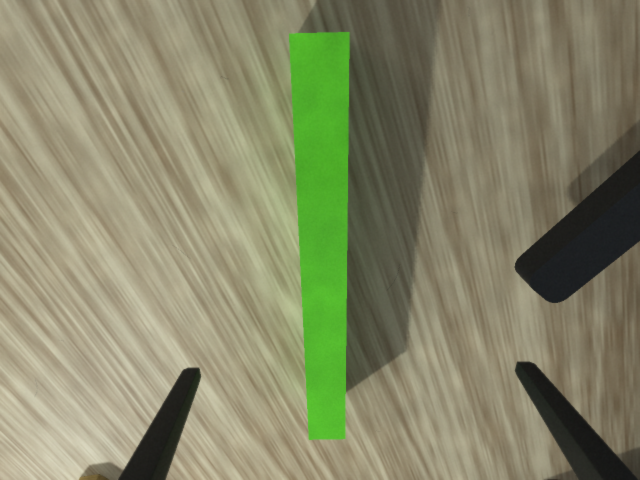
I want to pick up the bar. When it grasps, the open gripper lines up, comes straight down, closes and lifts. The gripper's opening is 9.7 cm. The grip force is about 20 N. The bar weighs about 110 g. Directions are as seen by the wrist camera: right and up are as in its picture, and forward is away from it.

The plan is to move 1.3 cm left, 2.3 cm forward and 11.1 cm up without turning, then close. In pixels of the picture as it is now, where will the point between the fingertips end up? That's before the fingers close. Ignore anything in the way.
[315, 46]

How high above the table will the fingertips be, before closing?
1.8 cm

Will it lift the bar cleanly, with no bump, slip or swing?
Yes.

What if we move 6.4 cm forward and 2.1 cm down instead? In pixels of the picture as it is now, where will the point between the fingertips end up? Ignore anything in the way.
[344, 368]

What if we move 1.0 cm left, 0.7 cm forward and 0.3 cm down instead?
[326, 370]
